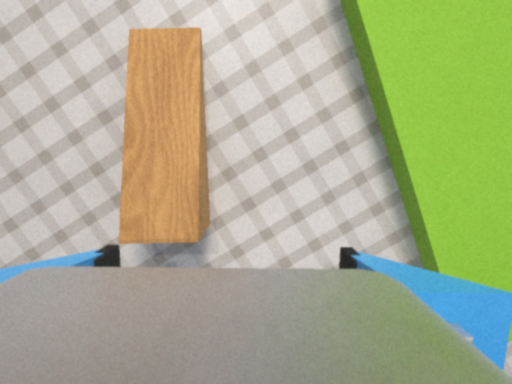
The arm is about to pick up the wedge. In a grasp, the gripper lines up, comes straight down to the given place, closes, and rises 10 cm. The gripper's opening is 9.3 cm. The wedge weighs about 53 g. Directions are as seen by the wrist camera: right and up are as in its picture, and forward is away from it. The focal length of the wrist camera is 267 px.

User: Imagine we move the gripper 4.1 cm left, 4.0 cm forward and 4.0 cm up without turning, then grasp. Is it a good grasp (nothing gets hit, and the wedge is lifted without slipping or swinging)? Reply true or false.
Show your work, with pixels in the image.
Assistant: Open fingertips: (84, 175) and (246, 176)
Their height above the table: 1.0 cm
Way in: clear.
The fingers overlap it by 1.9 cm from their tips.
Width at the pads: 3.9 cm
Once gripped, the pads press on it head-on.
Weight: about 53 g
Center of mass: (168, 159), 1.0 cm horizontally from the middle of where it's gripped
The pads can hold that.
Answer: true
